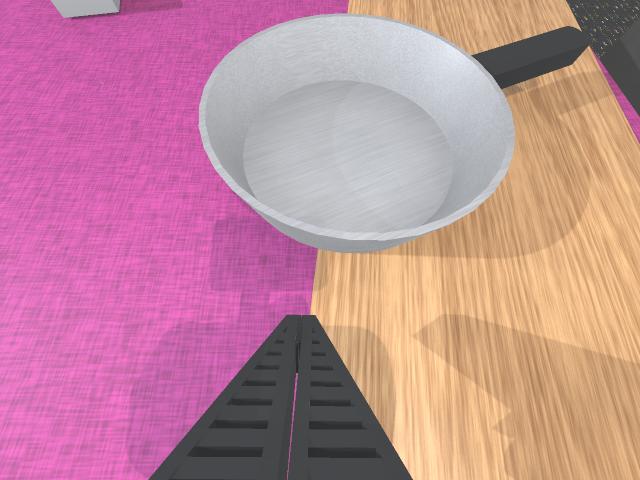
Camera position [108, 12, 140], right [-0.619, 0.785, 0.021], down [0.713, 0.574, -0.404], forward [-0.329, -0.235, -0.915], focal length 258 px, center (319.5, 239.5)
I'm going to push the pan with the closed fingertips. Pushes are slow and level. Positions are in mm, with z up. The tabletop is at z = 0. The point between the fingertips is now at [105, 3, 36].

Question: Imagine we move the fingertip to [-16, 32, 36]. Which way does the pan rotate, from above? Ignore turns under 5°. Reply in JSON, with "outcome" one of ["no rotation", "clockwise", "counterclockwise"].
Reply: {"outcome": "counterclockwise"}
